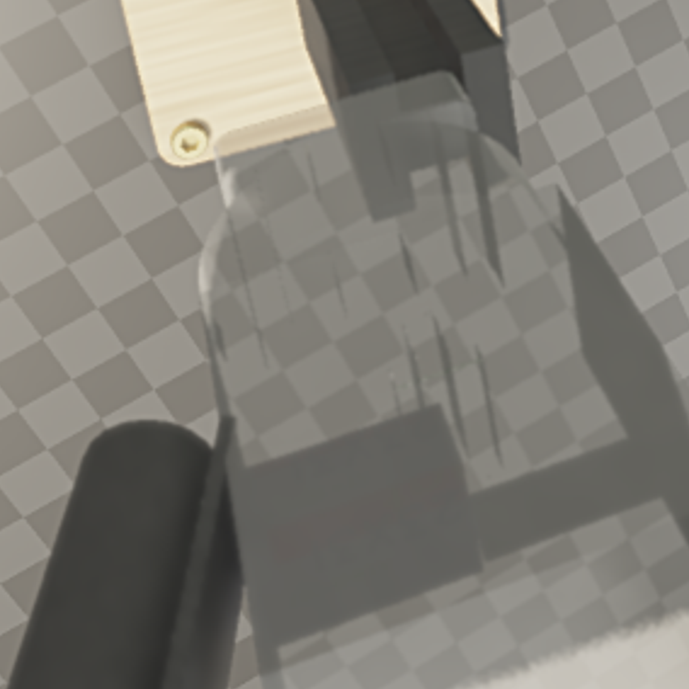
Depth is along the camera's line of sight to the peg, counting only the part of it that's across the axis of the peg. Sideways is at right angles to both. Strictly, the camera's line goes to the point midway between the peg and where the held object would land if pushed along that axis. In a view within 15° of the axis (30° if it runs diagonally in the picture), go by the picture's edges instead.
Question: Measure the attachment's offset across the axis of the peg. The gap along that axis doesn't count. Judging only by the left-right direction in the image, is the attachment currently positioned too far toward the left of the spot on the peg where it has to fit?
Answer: Yes
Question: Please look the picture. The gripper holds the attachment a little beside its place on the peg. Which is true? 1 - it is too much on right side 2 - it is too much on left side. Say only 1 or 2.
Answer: 2
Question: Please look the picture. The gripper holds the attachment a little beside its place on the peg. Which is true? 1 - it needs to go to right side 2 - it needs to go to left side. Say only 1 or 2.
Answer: 1
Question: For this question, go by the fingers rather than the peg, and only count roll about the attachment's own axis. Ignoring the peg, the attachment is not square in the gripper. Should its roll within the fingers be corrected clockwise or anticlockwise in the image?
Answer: Clockwise
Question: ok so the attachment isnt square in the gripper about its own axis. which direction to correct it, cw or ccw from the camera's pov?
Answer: cw
